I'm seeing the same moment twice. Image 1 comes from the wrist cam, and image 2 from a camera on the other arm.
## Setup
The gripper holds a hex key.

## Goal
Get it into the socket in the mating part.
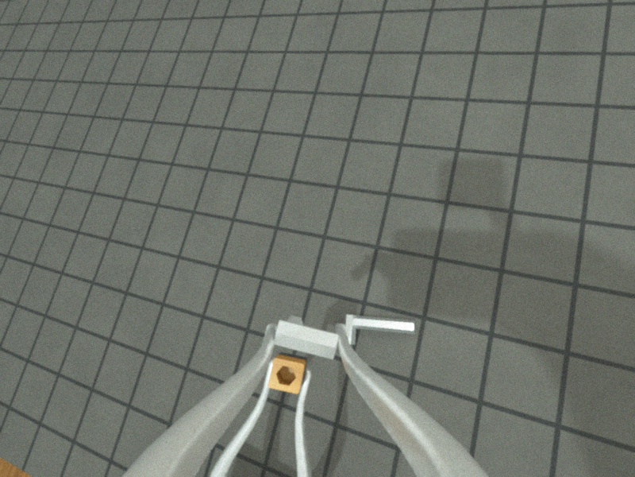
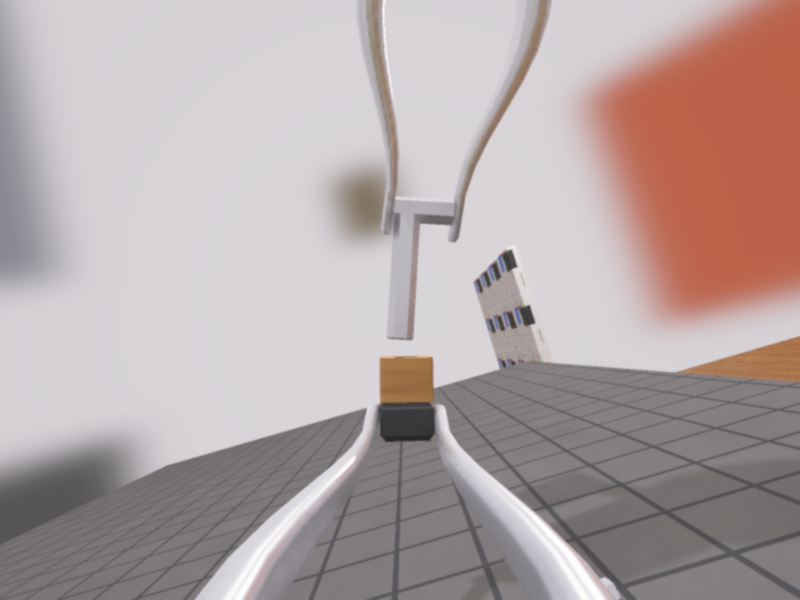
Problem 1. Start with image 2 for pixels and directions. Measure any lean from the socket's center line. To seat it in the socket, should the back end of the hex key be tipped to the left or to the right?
left

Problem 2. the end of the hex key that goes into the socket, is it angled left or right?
left

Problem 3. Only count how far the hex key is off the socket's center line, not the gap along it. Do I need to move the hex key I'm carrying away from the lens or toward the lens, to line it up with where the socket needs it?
I need to move it toward the lens.

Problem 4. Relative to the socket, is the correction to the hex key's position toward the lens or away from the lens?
Toward the lens
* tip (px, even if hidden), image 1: (294, 325)
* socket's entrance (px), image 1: (286, 375)
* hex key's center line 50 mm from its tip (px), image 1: (289, 335)
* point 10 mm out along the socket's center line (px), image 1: (283, 380)
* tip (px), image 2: (399, 339)
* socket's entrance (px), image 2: (405, 356)
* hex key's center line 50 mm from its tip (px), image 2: (408, 204)
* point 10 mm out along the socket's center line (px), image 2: (404, 323)
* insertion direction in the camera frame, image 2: [0.01, 1.00, -0.09]
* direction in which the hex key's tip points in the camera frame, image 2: [-0.06, 0.99, -0.09]
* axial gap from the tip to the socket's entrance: 5 mm
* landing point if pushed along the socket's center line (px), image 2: (400, 354)
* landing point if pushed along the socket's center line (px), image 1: (295, 324)

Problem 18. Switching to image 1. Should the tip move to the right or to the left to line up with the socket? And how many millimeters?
left, 4 mm
